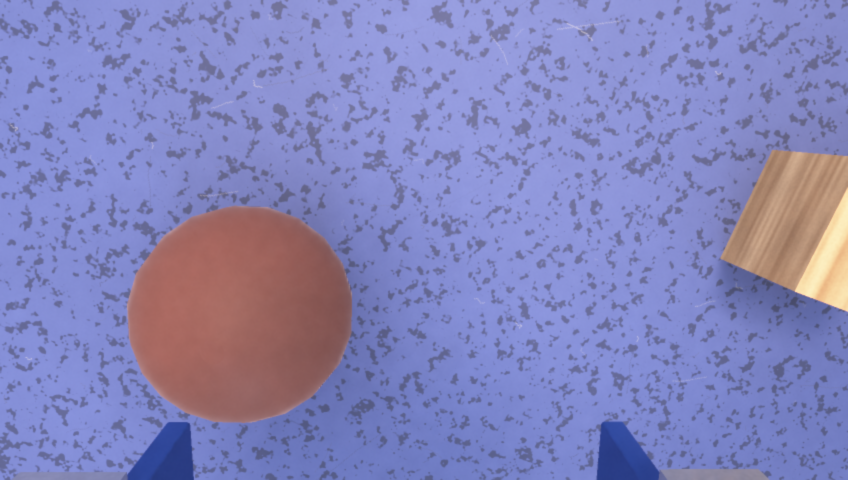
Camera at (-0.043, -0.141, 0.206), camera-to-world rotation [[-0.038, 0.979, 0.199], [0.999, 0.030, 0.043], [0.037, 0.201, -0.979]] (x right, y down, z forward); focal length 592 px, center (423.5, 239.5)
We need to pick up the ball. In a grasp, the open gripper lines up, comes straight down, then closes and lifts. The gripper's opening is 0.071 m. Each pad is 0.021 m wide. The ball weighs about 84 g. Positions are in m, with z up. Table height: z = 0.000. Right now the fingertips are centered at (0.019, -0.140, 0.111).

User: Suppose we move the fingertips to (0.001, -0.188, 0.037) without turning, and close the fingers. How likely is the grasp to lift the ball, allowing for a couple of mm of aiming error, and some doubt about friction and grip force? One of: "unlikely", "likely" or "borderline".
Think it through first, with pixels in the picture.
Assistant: Open fingertips: (108, 266) and (357, 268)
Their height above the table: 0.037 m
Way in: clear.
The fingers overlap it by 0.026 m from their tips.
Width at the pads: 0.061 m
Once gripped, the pads press on it about 20° from head-on.
Weight: about 84 g
Center of mass: (246, 312), 0.015 m horizontally from the middle of where it's gripped
The pads can hold that.
Answer: likely

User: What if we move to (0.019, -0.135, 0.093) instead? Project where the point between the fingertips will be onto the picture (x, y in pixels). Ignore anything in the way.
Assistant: (420, 422)

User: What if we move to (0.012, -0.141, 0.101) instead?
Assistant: (395, 412)

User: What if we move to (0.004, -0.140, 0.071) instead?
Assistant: (400, 319)

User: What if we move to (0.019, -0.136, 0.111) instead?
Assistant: (420, 472)

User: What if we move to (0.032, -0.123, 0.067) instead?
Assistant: (462, 422)

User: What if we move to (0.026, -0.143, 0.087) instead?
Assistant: (382, 438)
